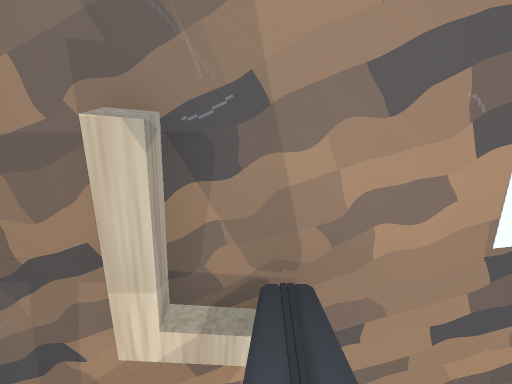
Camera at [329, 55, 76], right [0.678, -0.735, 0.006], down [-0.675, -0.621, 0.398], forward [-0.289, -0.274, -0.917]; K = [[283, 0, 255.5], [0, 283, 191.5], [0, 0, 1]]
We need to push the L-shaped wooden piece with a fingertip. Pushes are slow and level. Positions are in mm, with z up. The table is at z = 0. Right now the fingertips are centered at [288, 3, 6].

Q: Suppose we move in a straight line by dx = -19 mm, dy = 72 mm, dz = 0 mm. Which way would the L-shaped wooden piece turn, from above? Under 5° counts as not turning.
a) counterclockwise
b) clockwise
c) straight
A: a

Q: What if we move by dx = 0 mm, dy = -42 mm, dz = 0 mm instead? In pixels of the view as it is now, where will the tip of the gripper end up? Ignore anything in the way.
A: [369, 353]
